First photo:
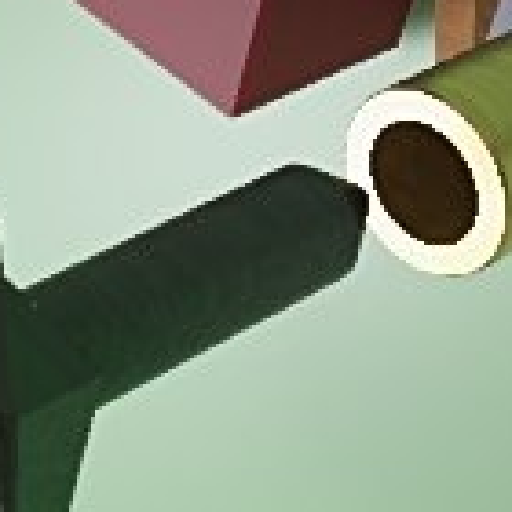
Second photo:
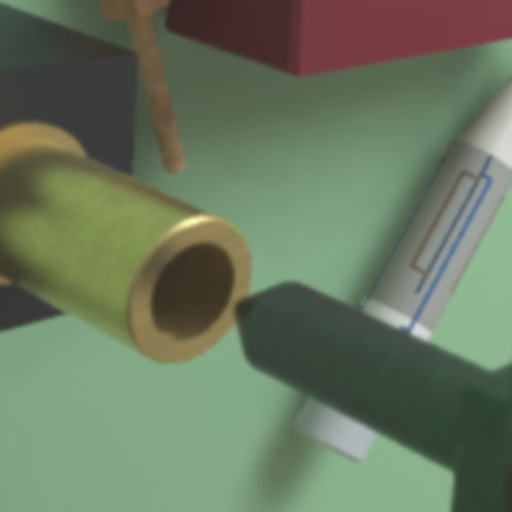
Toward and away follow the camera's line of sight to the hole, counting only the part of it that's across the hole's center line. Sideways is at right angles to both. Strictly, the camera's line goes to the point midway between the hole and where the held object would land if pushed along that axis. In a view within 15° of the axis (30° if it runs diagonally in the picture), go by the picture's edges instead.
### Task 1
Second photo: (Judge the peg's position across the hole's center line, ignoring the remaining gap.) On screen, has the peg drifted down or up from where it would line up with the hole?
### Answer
Up
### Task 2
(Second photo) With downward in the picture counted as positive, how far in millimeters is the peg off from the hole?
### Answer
-1 mm
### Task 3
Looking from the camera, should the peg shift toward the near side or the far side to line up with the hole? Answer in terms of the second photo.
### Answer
Near side
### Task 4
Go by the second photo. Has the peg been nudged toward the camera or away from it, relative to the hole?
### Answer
Away from it
